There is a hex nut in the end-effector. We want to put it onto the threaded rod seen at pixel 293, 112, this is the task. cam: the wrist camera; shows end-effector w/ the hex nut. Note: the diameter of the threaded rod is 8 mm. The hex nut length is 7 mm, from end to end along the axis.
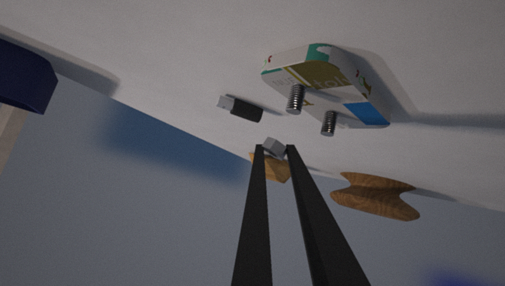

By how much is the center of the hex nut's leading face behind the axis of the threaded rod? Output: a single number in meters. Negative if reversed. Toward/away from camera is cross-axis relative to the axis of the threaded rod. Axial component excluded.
0.023
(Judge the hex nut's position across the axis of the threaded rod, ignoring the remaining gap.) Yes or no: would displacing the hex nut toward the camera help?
Yes
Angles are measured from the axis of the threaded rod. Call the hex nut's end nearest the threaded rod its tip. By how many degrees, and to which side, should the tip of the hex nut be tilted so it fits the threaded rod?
18° to the left
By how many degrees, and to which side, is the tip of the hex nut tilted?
18° to the right
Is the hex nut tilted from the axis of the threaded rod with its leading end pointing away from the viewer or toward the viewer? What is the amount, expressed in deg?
Away, 2 deg
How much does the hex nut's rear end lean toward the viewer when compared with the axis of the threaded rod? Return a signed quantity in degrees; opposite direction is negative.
2
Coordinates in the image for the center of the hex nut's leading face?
[278, 143]
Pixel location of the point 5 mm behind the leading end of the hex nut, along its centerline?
[273, 150]
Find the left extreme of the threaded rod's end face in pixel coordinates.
[285, 110]
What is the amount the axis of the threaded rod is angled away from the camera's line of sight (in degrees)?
71 deg
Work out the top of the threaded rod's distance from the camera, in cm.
12.8 cm
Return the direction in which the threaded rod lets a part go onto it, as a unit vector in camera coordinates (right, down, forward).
[0.26, -0.95, 0.18]
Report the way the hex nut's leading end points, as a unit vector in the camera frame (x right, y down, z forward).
[0.55, -0.81, 0.17]
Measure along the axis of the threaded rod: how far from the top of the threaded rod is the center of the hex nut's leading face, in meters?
0.013 m
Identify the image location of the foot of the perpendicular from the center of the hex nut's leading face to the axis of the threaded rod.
[287, 136]
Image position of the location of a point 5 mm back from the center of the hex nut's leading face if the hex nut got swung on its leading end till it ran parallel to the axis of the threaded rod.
[276, 152]
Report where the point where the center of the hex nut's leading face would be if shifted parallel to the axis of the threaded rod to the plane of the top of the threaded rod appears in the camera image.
[283, 123]
